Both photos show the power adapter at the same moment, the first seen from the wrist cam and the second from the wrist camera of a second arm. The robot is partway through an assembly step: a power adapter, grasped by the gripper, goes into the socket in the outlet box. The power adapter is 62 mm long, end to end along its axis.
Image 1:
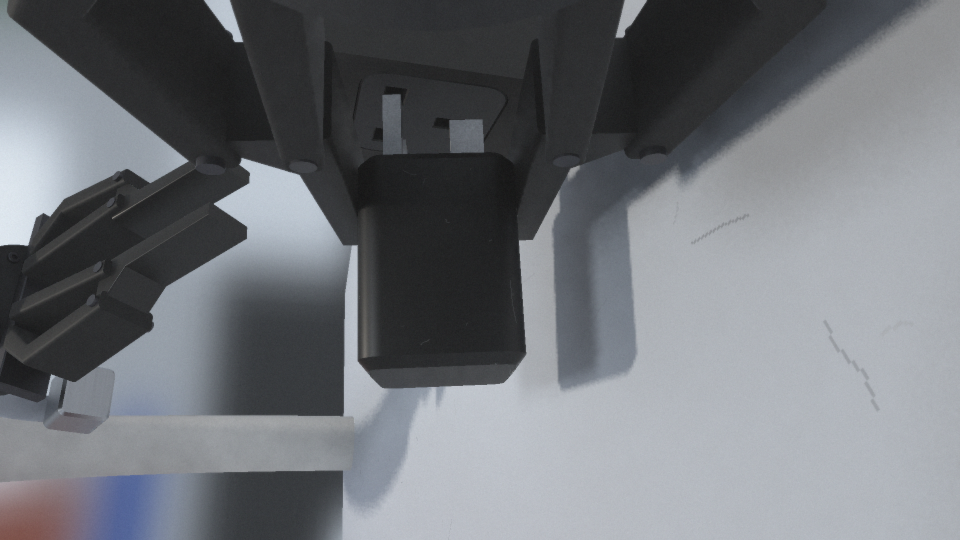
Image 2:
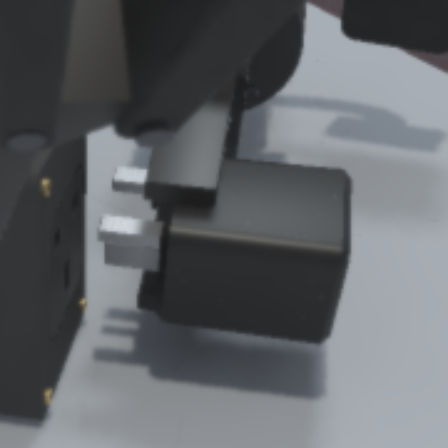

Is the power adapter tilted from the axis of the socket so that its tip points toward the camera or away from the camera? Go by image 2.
toward

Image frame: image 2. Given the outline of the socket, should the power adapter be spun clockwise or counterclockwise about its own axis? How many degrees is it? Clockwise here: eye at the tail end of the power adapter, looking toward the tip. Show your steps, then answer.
Across its tip, its midline runs from [105, 259] to [107, 196]
Matched to the socket, that would run from [103, 264] to [108, 192]
So it's rolled about 12° counterclockwise
Answer: 12° clockwise

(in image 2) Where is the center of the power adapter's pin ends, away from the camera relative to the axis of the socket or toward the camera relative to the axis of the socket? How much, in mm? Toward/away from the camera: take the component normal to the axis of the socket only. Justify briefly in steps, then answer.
Image 2: tip at [106, 229], socket at [67, 251]
Image 1: tip at [435, 122], socket at [424, 121]
Let g be the gap along the axis, d the offset away from image 2's camera, and s the offset downward in image 2
s ≈ -7.0 mm
In image 2 it looks 10.2 mm out along the axis: 0.98 g + 0.18 d = 10.2
In image 1 it looks 2.6 mm across the axis (right is positive): 0.62 d + 0.78 s = 2.6
Solving: g = 8.0 mm, d = 13.0 mm
Answer: 13.0 mm away
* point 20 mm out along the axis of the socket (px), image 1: [422, 190]
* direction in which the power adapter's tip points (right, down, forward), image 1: [-0.05, -0.96, 0.27]
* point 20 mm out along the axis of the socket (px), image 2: [141, 258]
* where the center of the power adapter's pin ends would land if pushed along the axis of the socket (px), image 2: [78, 226]
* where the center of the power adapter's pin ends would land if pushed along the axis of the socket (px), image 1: [435, 93]
